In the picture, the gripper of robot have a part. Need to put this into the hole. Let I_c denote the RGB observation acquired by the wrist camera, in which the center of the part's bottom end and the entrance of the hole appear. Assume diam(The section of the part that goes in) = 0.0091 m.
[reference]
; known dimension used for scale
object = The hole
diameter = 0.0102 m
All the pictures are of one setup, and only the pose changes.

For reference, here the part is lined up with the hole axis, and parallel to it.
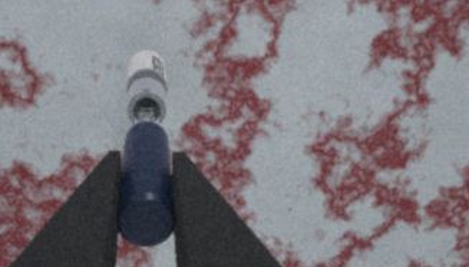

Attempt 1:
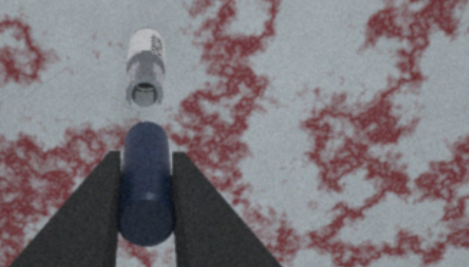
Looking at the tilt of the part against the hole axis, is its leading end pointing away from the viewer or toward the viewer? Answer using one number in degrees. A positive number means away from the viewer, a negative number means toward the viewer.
5
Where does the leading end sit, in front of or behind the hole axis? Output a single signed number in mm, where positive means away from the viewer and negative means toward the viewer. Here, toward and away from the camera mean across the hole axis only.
1.2

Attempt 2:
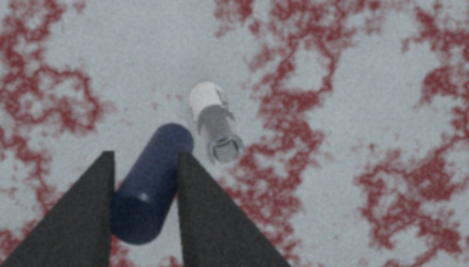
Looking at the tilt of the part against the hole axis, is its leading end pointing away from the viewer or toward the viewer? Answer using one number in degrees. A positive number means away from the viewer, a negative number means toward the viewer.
4
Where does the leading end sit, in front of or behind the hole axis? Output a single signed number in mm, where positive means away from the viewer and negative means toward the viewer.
-20.3
